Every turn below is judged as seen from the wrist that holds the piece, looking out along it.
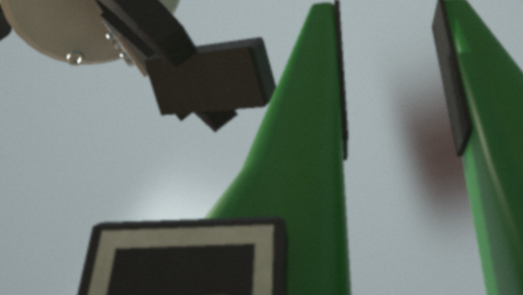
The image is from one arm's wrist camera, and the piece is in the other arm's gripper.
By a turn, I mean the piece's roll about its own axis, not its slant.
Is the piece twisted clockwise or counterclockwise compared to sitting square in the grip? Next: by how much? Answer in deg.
22° counterclockwise
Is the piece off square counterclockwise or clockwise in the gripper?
Counterclockwise
